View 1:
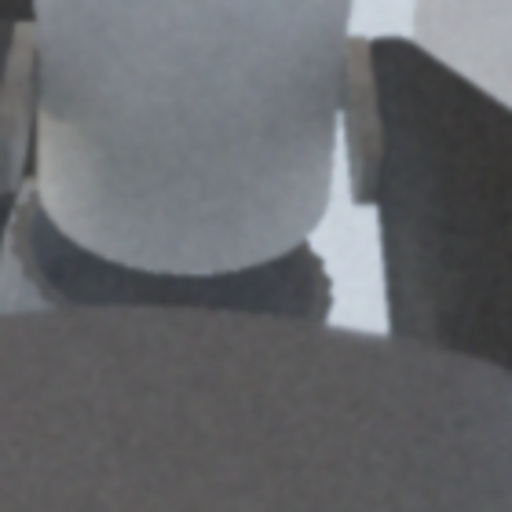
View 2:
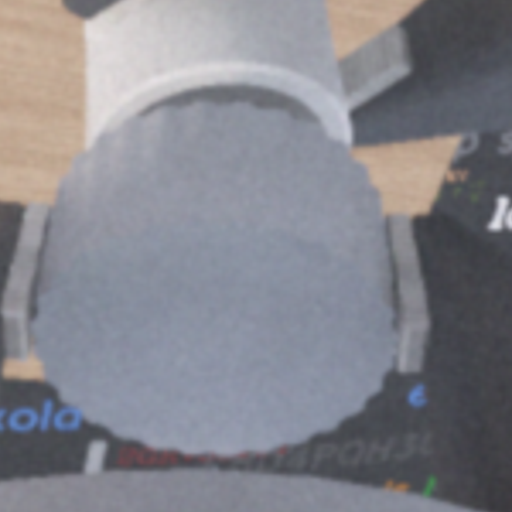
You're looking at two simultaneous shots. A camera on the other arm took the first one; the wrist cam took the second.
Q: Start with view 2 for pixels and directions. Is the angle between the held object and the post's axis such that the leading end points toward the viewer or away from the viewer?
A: Away
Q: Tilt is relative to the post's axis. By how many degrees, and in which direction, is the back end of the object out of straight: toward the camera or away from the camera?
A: 11.2°, toward the camera
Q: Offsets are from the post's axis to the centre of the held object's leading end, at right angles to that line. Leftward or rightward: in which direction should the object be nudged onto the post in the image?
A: Rightward
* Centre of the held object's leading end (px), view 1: (173, 258)
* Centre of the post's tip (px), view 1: (185, 188)
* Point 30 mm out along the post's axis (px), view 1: (175, 394)
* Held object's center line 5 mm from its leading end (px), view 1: (162, 294)
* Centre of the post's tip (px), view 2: (220, 155)
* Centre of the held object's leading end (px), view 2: (217, 228)
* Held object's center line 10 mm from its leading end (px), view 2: (215, 297)
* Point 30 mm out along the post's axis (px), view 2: (247, 393)
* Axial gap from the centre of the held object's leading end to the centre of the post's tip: 10.0 mm
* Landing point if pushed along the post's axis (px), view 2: (210, 155)
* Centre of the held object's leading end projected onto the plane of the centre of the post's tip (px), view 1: (176, 183)
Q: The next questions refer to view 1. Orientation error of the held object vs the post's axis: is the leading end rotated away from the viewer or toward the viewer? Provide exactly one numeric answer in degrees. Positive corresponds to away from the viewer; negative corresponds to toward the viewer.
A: 4.0
